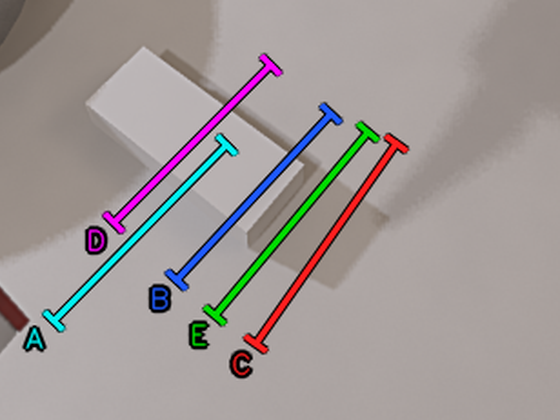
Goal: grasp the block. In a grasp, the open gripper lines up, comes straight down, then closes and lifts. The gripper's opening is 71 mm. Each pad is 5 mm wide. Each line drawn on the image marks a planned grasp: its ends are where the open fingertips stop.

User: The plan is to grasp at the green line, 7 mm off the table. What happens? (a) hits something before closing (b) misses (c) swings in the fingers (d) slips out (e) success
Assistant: b
